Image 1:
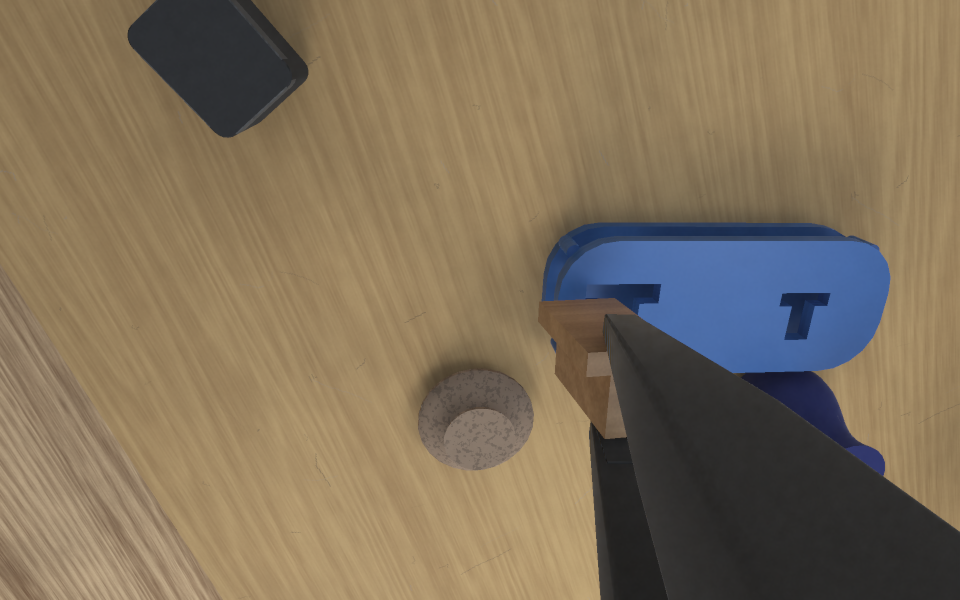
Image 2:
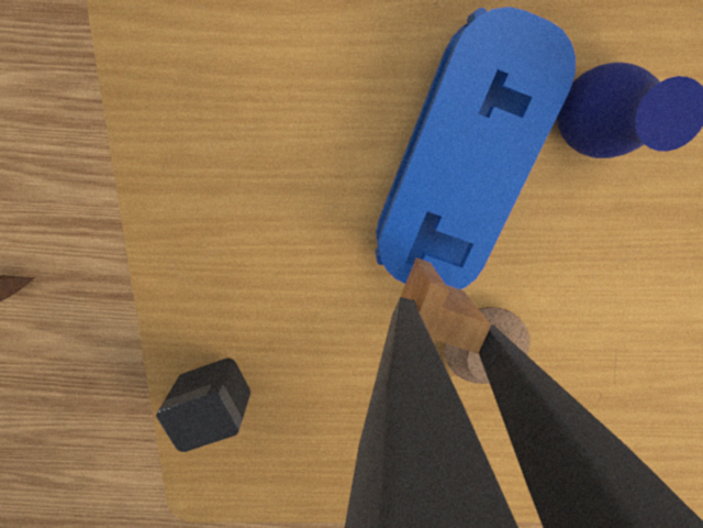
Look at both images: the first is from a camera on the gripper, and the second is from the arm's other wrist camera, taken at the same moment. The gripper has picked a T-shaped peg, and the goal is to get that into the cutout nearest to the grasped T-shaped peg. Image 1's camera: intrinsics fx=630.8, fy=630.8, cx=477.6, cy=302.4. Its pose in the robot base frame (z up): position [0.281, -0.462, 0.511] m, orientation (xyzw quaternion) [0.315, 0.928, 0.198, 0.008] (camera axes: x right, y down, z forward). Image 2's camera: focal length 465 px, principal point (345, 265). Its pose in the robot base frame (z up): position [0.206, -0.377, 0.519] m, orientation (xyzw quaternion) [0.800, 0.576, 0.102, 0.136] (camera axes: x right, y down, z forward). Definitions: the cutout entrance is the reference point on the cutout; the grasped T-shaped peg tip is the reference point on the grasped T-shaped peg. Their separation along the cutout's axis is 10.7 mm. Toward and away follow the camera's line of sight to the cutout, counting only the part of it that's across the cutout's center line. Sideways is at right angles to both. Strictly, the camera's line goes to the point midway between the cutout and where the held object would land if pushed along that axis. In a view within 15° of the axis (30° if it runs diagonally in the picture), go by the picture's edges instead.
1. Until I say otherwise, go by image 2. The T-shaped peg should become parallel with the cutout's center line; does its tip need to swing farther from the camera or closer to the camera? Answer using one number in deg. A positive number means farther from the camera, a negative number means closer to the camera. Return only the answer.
-6.3
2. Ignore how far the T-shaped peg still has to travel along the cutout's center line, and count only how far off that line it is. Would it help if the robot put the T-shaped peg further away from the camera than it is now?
No
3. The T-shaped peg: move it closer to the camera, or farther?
Closer
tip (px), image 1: (574, 336)
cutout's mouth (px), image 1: (619, 319)
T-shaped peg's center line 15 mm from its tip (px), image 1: (592, 355)
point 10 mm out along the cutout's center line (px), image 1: (630, 332)
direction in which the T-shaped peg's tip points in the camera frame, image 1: [-0.21, -0.31, 0.93]
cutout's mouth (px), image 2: (442, 247)
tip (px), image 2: (432, 293)
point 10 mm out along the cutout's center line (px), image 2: (447, 254)
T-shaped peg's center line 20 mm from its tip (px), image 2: (440, 308)
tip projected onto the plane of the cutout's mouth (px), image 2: (427, 284)
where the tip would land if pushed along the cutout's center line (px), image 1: (566, 322)
